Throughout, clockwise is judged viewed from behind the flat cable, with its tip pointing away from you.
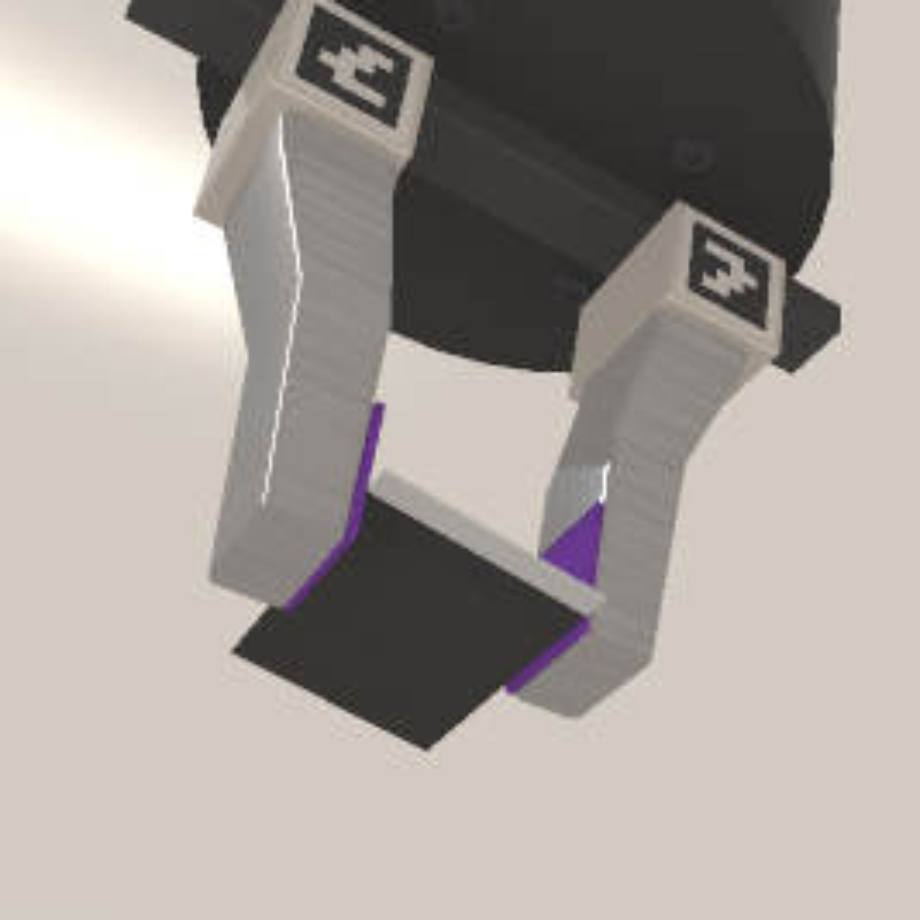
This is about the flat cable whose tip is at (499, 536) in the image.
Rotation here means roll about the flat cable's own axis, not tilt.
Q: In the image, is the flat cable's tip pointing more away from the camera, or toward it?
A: toward
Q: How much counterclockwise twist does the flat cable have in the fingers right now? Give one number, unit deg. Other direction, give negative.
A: 9
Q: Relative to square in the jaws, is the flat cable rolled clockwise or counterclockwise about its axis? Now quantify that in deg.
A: 9° counterclockwise
